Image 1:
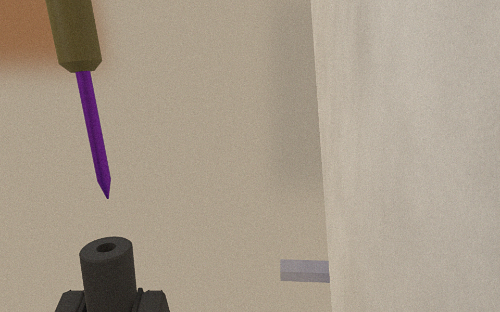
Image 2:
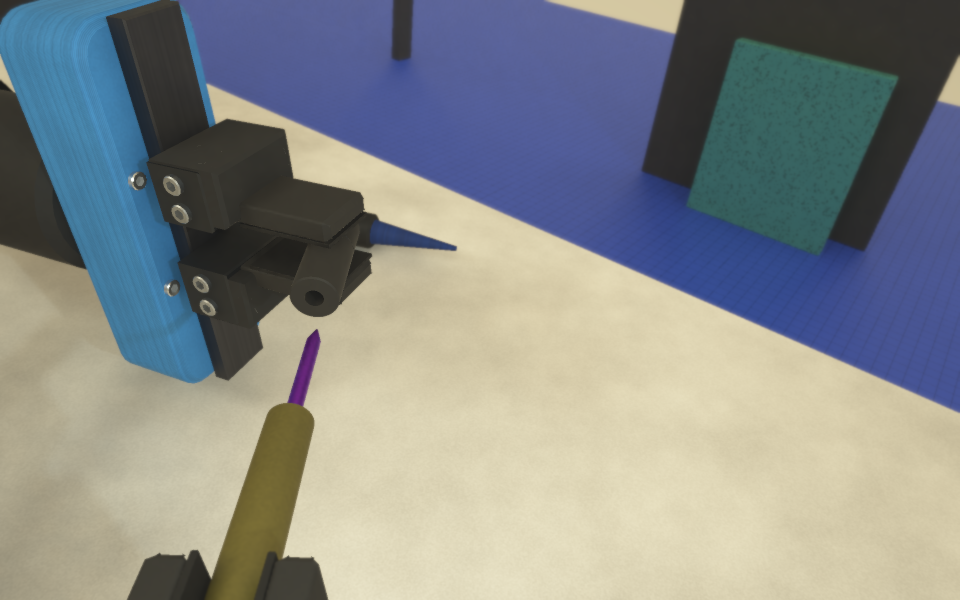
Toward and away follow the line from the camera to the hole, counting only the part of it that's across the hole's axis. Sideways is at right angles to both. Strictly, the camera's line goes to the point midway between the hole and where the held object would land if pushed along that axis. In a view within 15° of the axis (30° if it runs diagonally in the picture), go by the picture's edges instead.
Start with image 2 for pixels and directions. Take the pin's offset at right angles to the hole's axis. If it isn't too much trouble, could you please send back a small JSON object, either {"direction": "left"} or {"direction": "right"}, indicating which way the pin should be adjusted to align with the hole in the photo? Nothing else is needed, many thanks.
{"direction": "left"}
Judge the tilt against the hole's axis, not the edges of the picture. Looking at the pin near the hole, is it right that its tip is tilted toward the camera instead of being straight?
No
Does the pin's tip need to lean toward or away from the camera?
It needs to lean toward the camera.
